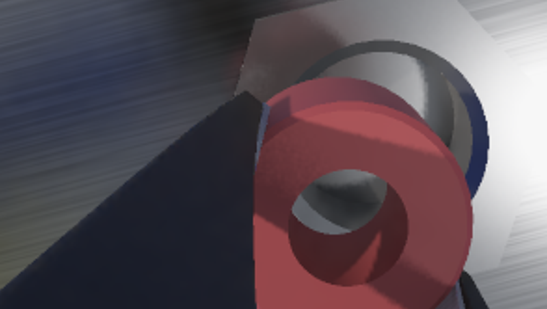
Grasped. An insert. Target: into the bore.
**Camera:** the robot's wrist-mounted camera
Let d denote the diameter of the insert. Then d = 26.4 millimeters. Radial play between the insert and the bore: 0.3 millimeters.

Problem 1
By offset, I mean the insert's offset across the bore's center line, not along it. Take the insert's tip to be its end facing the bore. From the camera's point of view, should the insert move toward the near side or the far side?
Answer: Toward the far side.
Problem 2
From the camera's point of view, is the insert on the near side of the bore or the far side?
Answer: The near side.
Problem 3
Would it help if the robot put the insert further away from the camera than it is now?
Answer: Yes
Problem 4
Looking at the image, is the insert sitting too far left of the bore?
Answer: Yes
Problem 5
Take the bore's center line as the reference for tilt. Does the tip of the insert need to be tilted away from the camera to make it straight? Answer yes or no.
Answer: no
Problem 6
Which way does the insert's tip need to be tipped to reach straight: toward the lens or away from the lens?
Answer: Toward the lens, by 2°.
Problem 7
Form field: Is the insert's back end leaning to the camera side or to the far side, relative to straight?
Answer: The back end leans 2° to the camera side.
